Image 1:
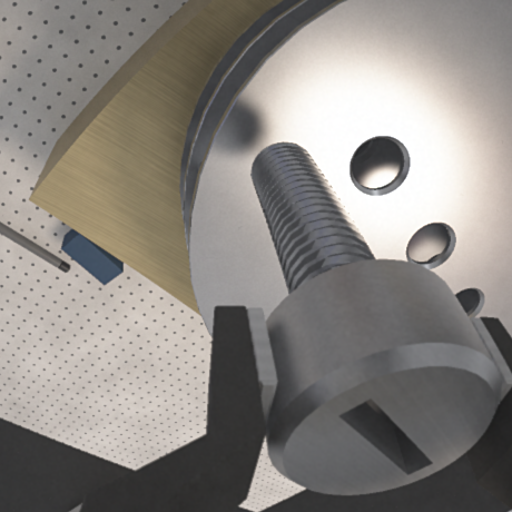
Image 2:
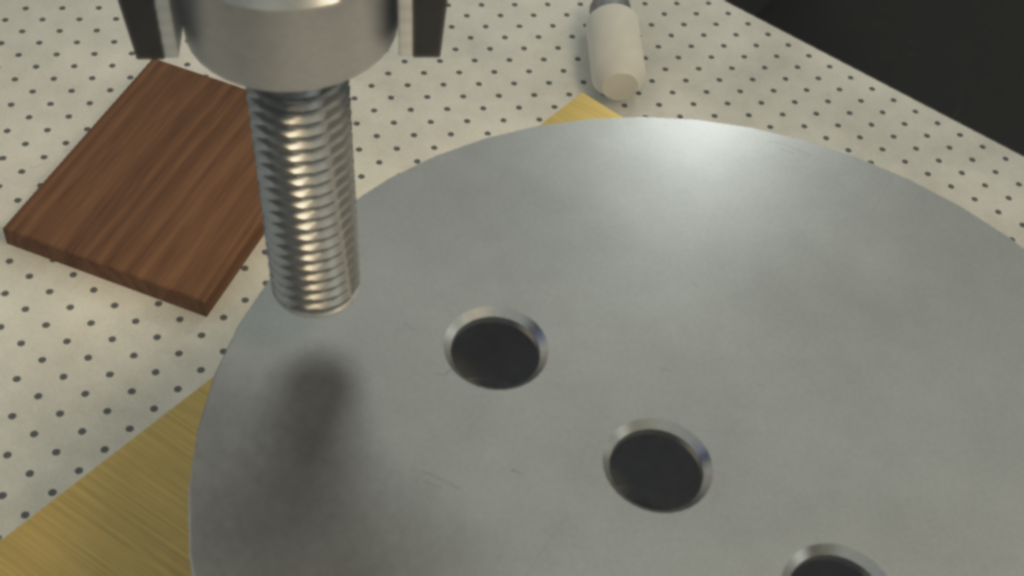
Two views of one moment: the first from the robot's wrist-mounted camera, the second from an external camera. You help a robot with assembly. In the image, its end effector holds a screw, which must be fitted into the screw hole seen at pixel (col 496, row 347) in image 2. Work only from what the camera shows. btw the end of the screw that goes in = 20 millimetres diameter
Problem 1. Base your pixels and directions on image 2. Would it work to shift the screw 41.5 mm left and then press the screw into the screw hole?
Not yet. That move goes the wrong way. Swing the screw's back end 3° right, pivoting on its tip. Shift the screw 41.5 mm right. Then push it straight in.

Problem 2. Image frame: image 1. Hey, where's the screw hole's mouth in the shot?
x=380, y=166

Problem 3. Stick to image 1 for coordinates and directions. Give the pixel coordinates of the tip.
x=282, y=170

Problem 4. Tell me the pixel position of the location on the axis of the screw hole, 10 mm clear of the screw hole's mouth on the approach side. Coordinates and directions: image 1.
x=392, y=178

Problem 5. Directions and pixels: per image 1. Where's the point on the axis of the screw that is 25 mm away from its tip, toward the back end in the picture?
x=302, y=210

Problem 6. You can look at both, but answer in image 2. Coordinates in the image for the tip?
x=316, y=286

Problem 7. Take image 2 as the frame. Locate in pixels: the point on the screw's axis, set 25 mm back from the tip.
x=309, y=208

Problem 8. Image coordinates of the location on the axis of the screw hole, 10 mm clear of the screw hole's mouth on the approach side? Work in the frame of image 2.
x=500, y=320

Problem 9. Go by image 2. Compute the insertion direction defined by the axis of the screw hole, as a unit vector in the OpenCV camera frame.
[-0.09, 0.64, 0.76]

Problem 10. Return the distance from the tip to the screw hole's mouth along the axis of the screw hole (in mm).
18.2

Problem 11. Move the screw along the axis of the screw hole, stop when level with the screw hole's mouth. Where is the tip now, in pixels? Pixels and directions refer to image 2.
x=317, y=336

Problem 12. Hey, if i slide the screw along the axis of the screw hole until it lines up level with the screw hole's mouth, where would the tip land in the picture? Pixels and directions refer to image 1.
x=269, y=149

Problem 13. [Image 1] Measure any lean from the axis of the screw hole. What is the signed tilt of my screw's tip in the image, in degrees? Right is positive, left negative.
3°

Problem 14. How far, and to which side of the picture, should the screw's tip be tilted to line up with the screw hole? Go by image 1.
3° to the left
